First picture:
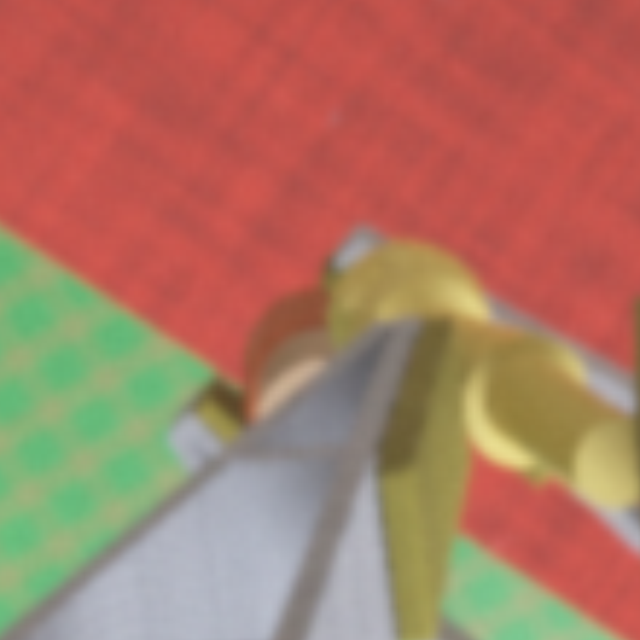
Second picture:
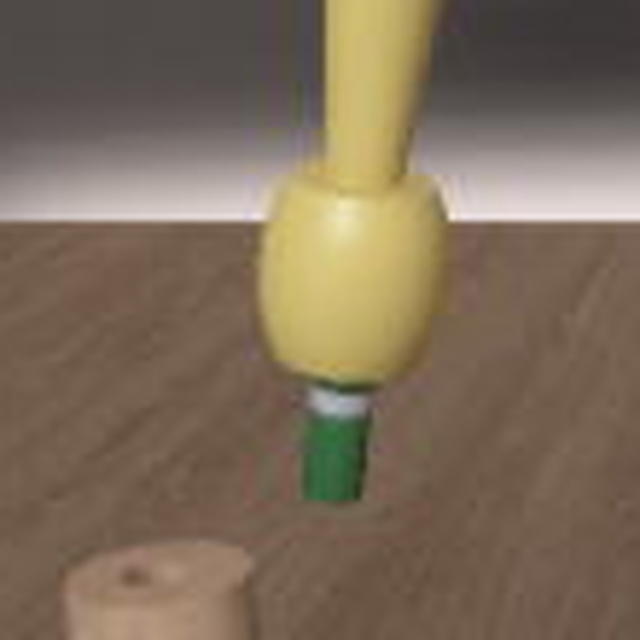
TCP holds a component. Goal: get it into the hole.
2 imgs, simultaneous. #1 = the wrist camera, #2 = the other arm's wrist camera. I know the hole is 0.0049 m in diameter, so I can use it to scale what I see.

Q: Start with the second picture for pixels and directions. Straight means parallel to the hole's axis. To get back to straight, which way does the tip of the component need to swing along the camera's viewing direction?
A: Toward the camera

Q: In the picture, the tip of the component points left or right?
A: left

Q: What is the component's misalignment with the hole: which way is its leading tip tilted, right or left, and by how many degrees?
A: Left, 11 degrees

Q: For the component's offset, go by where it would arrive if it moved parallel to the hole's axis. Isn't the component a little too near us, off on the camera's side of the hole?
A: No

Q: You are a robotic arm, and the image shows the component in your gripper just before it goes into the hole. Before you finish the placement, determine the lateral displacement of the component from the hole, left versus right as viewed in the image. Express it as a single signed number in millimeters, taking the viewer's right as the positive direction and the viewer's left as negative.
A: +12.7 mm

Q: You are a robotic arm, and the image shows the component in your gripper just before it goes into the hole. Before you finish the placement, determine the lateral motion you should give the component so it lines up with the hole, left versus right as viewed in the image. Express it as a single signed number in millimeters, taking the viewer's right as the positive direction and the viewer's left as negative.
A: -12.7 mm
